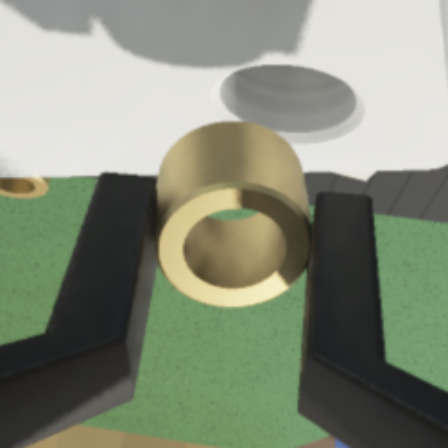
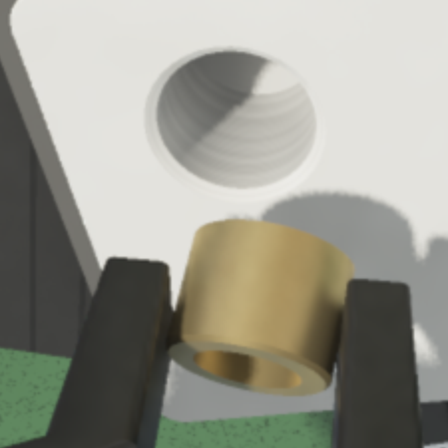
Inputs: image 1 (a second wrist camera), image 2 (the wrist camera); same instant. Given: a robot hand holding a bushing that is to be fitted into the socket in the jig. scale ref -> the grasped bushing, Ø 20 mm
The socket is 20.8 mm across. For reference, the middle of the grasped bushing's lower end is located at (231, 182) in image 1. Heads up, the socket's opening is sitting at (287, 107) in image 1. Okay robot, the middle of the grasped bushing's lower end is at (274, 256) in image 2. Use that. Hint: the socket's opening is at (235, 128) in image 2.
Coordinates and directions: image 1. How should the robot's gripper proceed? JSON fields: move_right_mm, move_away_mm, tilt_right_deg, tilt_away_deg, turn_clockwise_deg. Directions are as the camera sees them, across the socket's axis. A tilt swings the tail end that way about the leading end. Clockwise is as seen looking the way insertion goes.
{"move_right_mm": 6.9, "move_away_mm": 6.7, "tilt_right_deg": -6, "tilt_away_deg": 30, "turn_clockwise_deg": 0}

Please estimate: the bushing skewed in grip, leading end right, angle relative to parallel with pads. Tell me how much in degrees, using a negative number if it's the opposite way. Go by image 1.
-7
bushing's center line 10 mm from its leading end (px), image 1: (233, 227)
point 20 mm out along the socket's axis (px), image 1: (276, 228)
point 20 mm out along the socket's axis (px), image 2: (216, 221)
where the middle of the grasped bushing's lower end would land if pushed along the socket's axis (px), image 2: (284, 177)
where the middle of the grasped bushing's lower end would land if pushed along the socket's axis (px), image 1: (243, 78)

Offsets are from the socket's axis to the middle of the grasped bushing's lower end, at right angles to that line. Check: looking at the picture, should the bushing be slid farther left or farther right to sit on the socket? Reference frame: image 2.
Farther left

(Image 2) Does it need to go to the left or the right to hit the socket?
left
